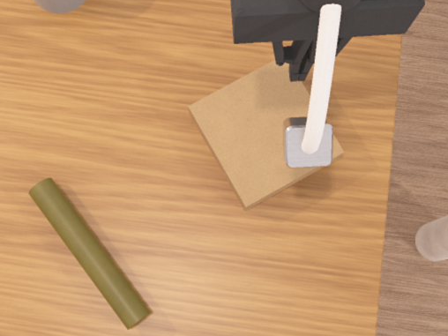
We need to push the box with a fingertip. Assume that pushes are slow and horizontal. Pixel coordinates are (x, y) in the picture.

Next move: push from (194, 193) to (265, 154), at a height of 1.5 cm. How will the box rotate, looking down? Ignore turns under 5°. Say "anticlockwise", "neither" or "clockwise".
anticlockwise
